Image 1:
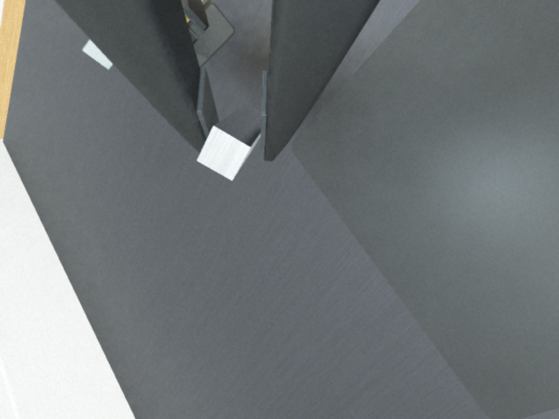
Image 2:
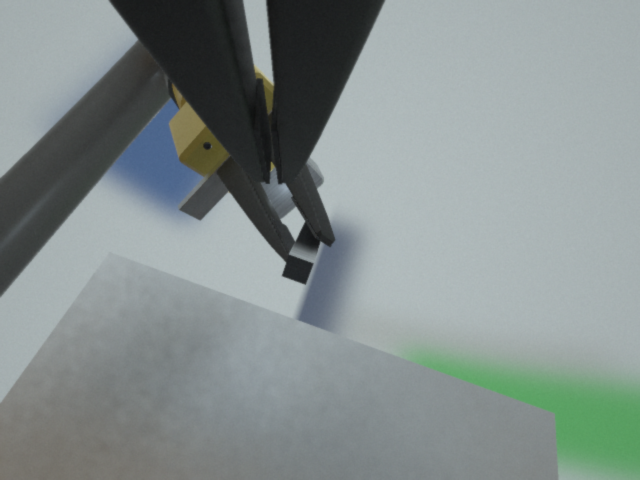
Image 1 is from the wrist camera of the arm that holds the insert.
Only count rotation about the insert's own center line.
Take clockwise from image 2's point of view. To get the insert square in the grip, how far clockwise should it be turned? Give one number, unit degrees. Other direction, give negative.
27
